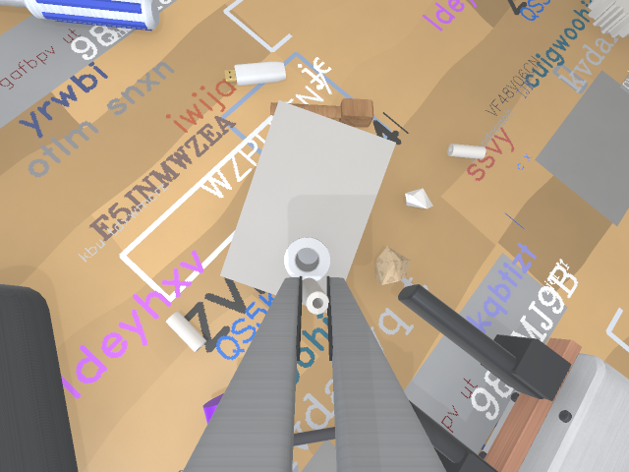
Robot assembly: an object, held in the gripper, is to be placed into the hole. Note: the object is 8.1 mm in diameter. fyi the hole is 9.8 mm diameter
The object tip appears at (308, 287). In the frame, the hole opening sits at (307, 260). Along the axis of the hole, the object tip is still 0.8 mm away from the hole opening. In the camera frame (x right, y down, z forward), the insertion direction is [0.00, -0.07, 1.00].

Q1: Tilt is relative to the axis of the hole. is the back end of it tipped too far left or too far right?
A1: right
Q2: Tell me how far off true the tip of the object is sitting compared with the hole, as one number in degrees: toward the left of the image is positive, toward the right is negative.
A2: 8.9°
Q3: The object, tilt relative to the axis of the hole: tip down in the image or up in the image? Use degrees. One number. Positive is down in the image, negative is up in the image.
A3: -0.5
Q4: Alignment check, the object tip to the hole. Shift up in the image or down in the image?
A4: Up
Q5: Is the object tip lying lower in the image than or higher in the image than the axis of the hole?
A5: Lower
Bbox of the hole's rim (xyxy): [295, 248, 319, 272]
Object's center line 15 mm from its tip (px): (314, 297)
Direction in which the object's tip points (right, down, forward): [-0.15, -0.08, 0.98]
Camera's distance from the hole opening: 13.6 cm
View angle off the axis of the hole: 8.7°
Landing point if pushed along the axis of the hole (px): (308, 287)
